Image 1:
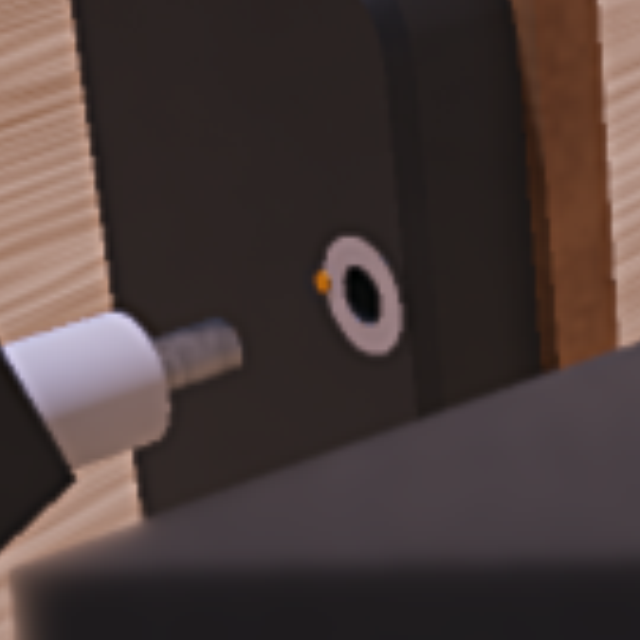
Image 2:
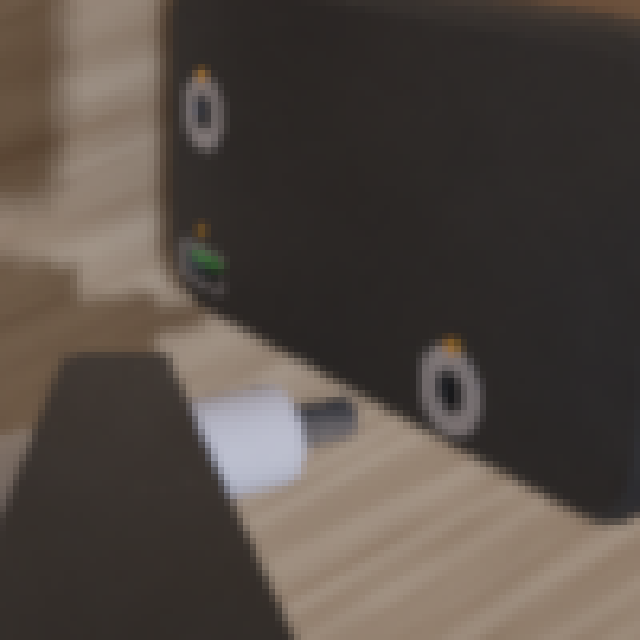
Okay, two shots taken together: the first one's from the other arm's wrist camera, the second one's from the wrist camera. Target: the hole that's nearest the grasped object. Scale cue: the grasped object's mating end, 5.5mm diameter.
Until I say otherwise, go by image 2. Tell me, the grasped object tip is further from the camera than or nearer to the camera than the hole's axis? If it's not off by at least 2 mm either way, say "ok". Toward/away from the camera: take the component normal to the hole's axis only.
ok
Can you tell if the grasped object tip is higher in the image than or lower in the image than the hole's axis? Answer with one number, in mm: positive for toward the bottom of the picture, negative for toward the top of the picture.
0
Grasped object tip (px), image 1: (231, 343)
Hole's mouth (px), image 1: (362, 295)
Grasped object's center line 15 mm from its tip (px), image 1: (91, 390)
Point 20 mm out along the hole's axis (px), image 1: (187, 354)
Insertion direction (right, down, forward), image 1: [0.67, -0.29, 0.68]
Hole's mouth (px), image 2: (449, 391)
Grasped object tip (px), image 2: (350, 415)
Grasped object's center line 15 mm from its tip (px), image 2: (245, 440)
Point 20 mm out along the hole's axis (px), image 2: (320, 422)
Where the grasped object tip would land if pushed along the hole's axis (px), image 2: (448, 391)
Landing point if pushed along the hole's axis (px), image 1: (363, 298)
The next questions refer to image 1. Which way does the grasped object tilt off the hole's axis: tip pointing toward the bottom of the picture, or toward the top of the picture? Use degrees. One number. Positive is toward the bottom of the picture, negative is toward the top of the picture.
0
